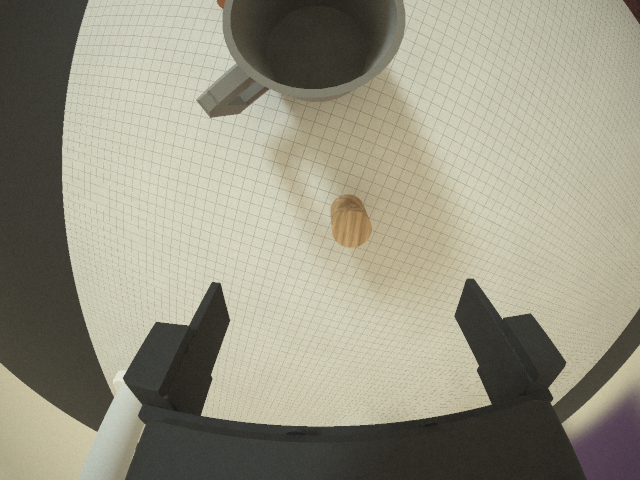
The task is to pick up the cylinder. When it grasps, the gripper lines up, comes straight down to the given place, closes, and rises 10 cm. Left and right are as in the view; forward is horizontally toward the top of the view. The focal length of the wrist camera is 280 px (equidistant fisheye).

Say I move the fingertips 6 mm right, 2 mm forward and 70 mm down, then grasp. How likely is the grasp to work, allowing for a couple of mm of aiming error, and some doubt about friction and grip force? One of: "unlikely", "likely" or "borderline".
borderline

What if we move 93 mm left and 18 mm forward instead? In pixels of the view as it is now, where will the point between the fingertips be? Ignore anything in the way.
(146, 265)

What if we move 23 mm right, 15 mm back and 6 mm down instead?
(388, 318)

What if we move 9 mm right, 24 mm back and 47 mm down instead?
(353, 284)

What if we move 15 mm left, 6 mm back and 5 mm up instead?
(313, 321)
